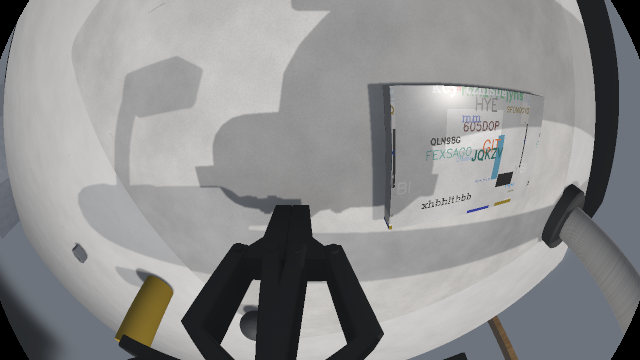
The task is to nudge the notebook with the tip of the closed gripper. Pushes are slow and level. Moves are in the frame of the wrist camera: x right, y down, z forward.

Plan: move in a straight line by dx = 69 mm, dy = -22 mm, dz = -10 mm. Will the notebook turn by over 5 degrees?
No

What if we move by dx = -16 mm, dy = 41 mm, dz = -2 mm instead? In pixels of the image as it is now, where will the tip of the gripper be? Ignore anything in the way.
(269, 280)

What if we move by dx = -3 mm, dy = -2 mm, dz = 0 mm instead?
(288, 212)

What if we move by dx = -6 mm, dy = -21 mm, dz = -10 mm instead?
(279, 180)

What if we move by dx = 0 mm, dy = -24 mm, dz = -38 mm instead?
(281, 173)

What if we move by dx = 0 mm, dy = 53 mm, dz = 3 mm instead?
(296, 294)
